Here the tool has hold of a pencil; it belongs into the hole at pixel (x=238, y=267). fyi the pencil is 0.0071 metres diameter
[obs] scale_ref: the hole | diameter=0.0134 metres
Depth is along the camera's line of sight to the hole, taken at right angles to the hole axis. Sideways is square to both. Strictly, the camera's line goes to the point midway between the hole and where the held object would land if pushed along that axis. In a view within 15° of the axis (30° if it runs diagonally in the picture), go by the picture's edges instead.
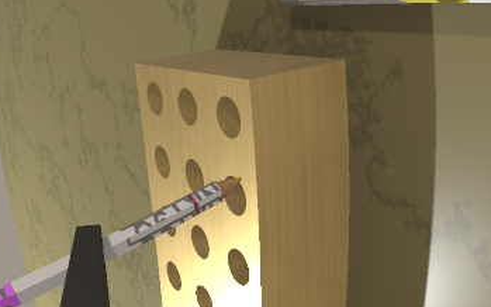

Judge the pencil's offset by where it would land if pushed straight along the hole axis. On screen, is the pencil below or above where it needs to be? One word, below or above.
above

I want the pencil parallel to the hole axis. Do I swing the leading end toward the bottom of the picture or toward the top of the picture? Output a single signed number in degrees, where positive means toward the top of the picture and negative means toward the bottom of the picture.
-11

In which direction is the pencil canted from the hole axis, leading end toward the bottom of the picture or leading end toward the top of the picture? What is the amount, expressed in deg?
up, 11 degrees

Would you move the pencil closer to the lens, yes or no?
No

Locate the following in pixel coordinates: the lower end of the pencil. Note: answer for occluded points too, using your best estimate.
x=241, y=178

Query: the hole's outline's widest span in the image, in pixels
39 px

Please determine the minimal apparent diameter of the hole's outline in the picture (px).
19 px

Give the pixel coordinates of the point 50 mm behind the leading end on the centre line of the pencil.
x=88, y=258

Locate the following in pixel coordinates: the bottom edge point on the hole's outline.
x=244, y=285

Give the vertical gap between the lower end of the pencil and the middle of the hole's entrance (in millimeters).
6.2 mm

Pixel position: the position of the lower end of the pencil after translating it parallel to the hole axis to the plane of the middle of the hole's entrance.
x=258, y=172
